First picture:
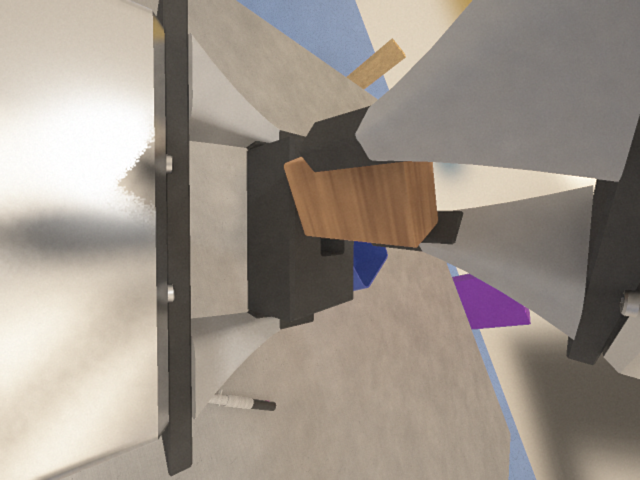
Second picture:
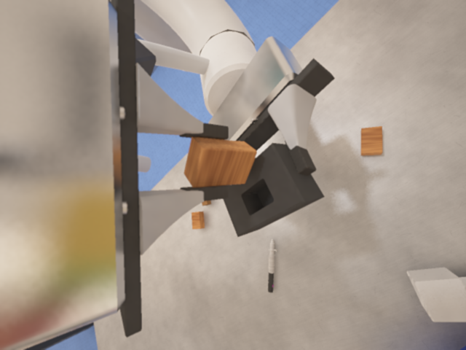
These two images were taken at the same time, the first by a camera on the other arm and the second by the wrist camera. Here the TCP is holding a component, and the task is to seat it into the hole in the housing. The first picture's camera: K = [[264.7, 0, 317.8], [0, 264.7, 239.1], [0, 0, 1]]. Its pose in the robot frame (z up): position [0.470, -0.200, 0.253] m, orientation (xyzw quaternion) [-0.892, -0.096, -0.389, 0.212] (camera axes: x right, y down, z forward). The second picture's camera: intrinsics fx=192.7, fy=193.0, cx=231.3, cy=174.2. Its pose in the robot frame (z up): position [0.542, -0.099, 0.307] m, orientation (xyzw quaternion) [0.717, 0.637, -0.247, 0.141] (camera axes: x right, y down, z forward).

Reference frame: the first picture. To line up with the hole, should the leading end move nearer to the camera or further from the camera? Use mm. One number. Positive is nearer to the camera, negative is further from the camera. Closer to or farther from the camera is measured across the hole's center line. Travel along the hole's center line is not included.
-19.1
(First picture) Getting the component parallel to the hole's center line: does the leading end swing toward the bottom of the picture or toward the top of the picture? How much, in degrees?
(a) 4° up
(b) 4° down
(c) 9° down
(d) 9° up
b
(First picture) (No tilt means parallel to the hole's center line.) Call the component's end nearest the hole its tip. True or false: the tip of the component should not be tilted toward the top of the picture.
True
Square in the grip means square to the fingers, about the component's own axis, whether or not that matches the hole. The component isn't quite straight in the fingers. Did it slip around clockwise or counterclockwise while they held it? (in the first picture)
It slipped around clockwise, 30 degrees.
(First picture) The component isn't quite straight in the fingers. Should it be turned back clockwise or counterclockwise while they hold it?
It should be turned back counterclockwise, 30 degrees.
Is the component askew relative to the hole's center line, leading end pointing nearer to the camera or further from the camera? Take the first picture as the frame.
Further
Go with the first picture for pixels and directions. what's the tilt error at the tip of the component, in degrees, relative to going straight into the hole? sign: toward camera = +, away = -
-4°
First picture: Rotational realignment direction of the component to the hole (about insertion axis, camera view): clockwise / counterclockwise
clockwise
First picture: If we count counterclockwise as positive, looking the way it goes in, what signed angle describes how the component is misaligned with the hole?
27°
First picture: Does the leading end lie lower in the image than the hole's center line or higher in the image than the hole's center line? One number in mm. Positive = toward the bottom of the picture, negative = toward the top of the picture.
-10.7
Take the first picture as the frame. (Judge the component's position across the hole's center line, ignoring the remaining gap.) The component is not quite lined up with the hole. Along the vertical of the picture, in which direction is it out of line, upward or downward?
Upward
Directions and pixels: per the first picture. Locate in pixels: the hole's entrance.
[333, 224]
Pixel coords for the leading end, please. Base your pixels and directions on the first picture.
[311, 193]
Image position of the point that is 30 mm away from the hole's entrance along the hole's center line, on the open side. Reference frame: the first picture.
[412, 222]
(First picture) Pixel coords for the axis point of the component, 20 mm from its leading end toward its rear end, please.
[368, 191]
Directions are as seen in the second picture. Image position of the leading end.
[244, 162]
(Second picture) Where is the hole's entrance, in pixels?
[256, 197]
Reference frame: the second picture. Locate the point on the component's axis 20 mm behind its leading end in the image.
[215, 162]
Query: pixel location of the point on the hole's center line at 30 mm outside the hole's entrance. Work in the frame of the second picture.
[217, 204]
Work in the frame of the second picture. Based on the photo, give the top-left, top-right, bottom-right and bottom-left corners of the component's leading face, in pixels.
[243, 141], [257, 151], [244, 184], [232, 172]
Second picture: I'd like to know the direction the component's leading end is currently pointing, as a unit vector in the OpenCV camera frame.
[0.81, -0.03, 0.59]
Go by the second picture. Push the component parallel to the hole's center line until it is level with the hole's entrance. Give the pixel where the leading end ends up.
[251, 162]
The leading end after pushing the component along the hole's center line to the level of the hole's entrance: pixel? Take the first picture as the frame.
[295, 195]
